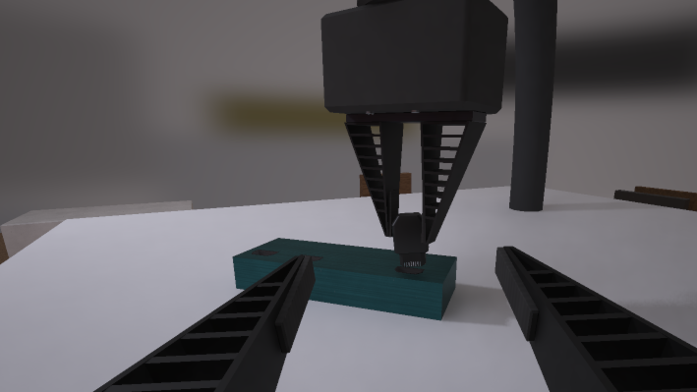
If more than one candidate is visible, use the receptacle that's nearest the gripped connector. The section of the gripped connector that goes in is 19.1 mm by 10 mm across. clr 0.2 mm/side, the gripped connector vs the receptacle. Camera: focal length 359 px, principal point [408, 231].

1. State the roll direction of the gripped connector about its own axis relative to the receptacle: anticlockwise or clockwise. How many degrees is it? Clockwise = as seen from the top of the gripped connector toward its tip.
11° anticlockwise

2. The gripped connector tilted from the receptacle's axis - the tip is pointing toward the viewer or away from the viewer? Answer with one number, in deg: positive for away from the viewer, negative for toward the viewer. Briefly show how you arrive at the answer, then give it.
If it were straight, the gripped connector would be seen about 70° from end-on
It's seen about 65° from end-on
Its top leans 70 - 65 = 5° toward the viewer, so its tip points away from the viewer
So: 5

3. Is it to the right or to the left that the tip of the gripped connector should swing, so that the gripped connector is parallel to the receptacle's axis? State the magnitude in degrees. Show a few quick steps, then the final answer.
Tip at [413, 263]
30 mm back along its center line: [409, 226]
If it were straight, that would be at [413, 224]
The difference has a component of 4.2 px to the left
At about 1.39 px/mm, that's 4.2 / 1.39 = 3.0 mm
Its top leans asin(3.0 / 30) = 6° that way, so its tip points to the right
So: 6° left

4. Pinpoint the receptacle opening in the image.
[408, 270]

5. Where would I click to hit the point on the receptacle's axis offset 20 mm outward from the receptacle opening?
[409, 245]

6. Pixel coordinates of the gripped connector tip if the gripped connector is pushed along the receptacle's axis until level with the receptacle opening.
[413, 271]

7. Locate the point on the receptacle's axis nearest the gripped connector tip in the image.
[408, 262]
